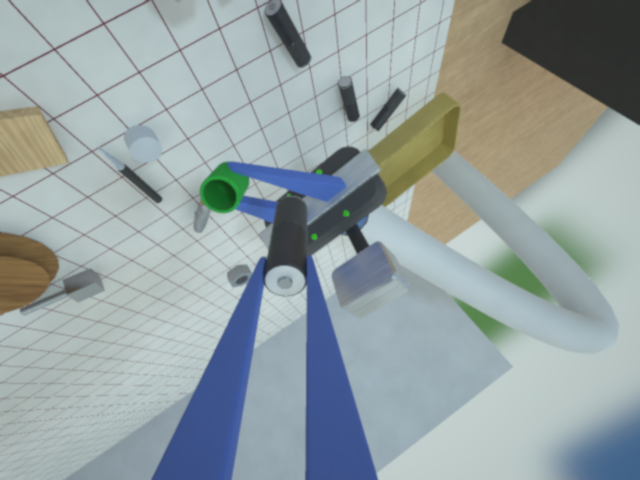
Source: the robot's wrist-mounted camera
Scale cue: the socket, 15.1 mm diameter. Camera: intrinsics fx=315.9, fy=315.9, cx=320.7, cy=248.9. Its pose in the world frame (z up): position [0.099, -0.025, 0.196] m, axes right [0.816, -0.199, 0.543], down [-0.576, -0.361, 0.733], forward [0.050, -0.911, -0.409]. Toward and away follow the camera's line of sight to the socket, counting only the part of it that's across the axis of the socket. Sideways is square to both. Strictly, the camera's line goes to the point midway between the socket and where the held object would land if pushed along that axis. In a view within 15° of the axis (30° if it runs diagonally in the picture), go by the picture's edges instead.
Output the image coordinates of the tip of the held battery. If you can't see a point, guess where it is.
[291, 209]

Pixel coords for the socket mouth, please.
[219, 195]

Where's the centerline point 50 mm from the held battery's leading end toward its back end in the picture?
[285, 281]

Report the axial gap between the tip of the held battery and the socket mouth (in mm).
3 mm

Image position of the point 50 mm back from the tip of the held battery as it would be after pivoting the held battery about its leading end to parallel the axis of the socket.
[281, 272]

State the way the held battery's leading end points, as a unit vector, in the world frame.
[0.35, -0.53, -0.77]

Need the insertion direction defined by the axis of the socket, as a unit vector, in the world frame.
[0.33, -0.59, -0.74]

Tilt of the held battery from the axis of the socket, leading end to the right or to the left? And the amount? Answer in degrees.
Left, 3.0 deg

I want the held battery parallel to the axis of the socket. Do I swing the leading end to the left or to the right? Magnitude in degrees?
Right, 3.0 deg

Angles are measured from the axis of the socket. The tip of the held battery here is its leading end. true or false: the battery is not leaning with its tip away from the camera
true

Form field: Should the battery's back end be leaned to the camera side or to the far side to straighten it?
The back end should be leaned 3.2° to the camera side.

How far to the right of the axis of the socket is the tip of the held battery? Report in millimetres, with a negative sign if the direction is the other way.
32
